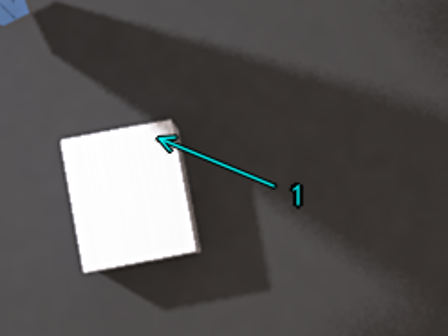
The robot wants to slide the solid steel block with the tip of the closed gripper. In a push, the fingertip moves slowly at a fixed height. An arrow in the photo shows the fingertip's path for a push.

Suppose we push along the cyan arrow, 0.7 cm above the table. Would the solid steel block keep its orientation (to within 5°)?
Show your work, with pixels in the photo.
The push goes from [274, 186] to [159, 138].
In the photo, it goes mostly left.
The center of mass is at [133, 198].
The push's line passes above the center of mass.
Pushing left, above the center of mass, turns it counterclockwise.
Answer: No.
